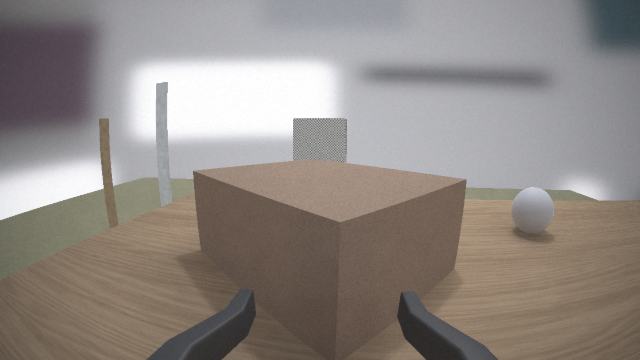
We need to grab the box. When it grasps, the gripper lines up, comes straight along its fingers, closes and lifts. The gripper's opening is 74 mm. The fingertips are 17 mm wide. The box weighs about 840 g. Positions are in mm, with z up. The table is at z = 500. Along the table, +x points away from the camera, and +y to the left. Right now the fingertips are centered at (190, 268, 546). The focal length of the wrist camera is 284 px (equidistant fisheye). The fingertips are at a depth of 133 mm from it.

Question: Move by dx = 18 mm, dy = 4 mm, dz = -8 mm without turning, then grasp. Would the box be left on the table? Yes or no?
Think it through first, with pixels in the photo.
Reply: Open fingertips: (255, 296) and (382, 299)
Their height above the table: 38 mm
Way in: clear.
The fingers overlap it by 17 mm from their tips.
They meet a corner or a slope.
That's too steep for friction to hold.
Answer: Yes
